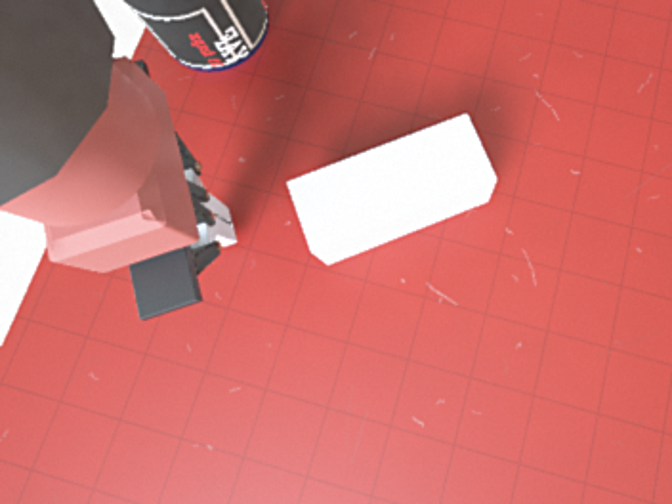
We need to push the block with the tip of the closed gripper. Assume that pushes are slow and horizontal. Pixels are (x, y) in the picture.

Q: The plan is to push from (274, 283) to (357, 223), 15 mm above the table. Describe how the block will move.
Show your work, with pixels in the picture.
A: In the picture, it goes mostly right.
The center of mass is at (394, 192).
The push's line passes through the center of mass.
Pushing right, through the center of mass, slides it with almost no turn.
Answer: It slides along with almost no turn.
